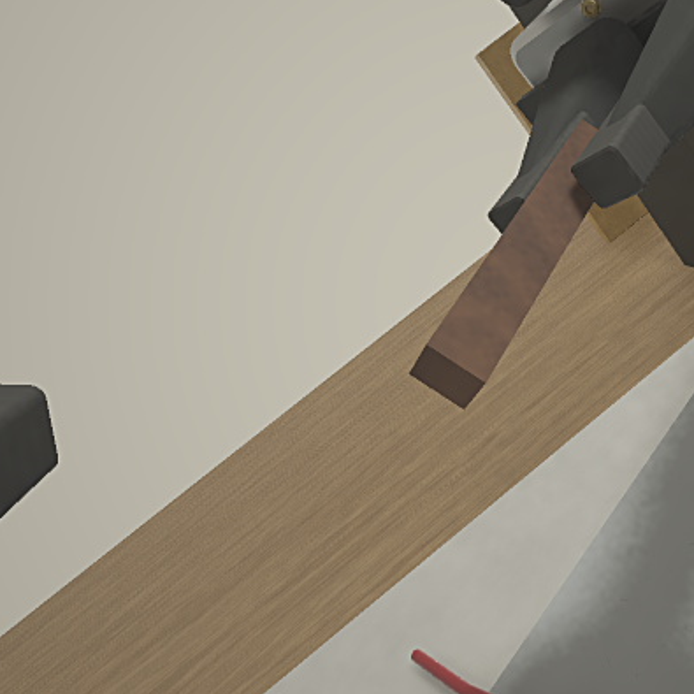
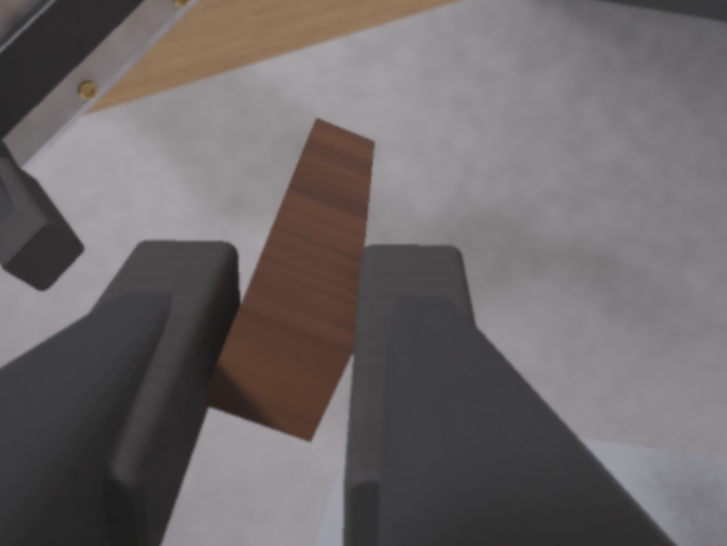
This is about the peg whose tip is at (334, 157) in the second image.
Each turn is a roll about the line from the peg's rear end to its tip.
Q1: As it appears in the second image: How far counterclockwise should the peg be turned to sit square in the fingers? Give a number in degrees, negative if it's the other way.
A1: 21.7
